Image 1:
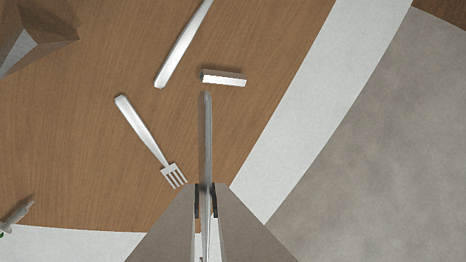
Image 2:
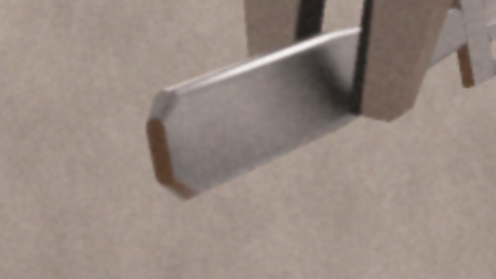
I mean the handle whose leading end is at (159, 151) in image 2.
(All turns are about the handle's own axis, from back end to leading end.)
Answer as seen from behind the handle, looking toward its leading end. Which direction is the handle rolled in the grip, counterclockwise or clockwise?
Clockwise
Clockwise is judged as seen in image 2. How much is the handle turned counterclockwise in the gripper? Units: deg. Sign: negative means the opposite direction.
19
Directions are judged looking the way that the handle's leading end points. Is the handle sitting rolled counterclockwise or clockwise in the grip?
Clockwise
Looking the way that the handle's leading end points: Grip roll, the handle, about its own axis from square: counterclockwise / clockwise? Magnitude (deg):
Clockwise, 19°
